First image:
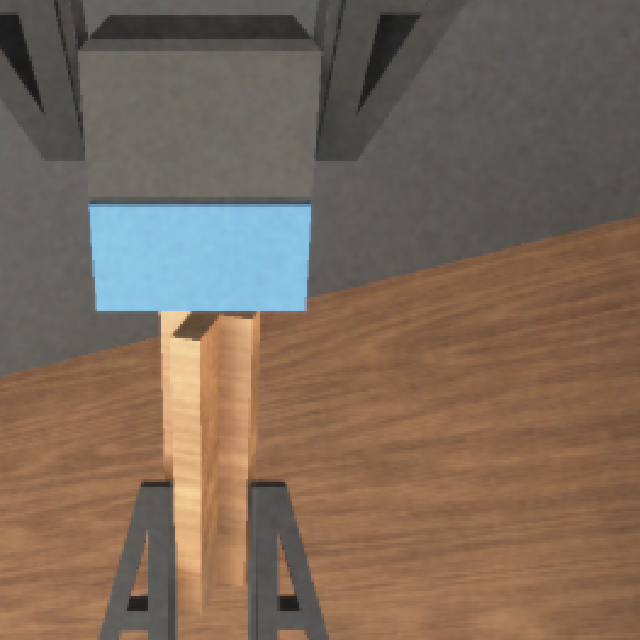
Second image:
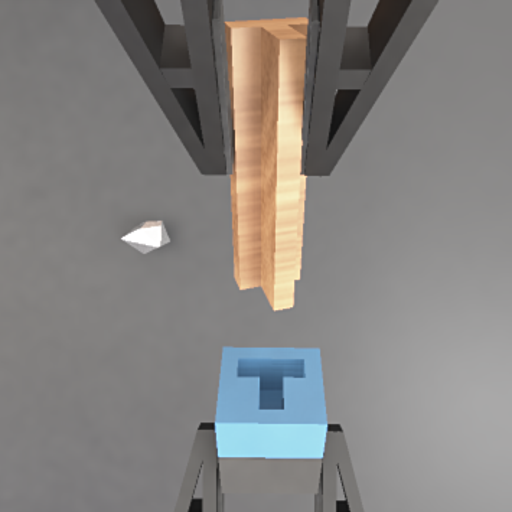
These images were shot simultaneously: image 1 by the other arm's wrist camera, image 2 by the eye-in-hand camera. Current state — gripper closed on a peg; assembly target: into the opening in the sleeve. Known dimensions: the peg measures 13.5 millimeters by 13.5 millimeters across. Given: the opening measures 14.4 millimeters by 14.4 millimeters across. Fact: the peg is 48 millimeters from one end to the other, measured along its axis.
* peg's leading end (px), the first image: (200, 319)
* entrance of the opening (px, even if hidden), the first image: (201, 274)
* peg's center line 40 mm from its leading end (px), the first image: (201, 549)
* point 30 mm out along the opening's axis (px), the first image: (202, 490)
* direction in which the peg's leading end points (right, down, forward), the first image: [0.00, -0.85, -0.53]
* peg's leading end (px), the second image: (273, 289)
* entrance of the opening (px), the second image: (271, 382)
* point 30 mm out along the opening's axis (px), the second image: (273, 259)
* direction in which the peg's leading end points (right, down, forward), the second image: [-0.01, 0.73, 0.68]
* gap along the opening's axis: 12 mm
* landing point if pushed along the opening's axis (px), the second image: (272, 333)
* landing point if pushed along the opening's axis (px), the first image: (200, 230)
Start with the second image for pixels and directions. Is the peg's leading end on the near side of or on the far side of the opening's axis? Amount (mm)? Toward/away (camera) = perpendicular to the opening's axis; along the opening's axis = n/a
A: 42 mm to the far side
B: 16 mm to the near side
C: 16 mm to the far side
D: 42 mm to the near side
C
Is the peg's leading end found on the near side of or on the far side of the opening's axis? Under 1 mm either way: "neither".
far side
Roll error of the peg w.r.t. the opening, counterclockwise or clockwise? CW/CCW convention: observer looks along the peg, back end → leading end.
counterclockwise
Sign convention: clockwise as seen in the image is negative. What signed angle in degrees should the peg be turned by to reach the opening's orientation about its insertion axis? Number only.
-18
